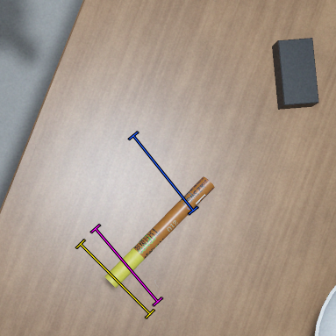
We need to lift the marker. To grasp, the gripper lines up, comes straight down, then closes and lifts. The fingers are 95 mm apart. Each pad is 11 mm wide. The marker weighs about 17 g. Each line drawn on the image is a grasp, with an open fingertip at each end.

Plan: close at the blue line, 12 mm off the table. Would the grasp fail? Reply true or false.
true
